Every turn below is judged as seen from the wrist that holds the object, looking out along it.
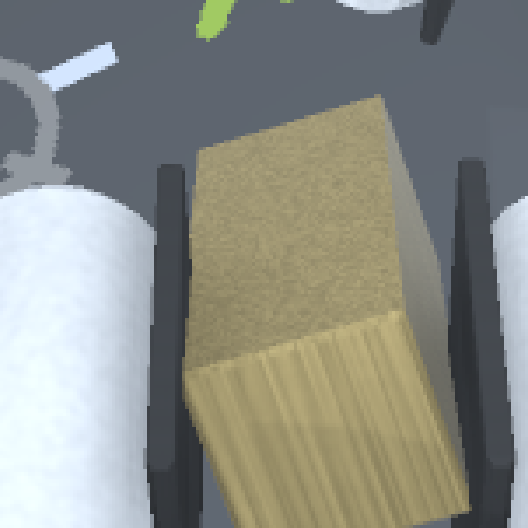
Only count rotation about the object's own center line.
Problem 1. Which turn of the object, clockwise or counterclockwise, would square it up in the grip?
Clockwise
